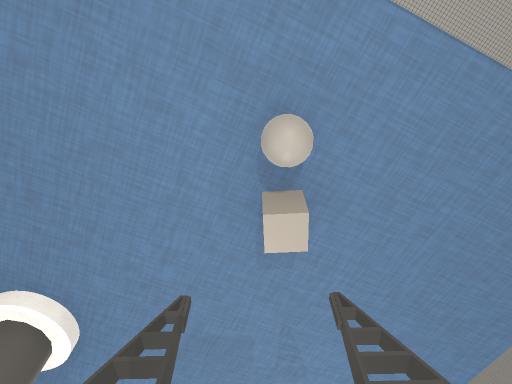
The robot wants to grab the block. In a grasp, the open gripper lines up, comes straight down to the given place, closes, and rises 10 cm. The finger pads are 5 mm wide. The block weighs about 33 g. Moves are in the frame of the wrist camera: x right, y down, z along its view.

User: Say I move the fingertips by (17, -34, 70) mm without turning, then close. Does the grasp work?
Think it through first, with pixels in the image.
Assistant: Open fingertips: (233, 221) and (330, 219)
Their height above the table: 21 mm
Way in: clear.
The fingers overlap it by 14 mm from their tips.
Width at the pads: 31 mm
Once gripped, the pads press on it head-on.
Weight: about 33 g
Center of mass: (283, 220), 3 mm horizontally from the middle of where it's gripped
The pads can hold that.
Answer: Yes.

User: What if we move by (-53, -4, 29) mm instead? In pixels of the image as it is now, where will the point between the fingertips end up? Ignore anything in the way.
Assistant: (172, 275)

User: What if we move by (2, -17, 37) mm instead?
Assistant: (262, 252)

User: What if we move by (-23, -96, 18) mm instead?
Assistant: (220, 121)

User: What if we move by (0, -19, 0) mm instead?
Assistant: (260, 261)
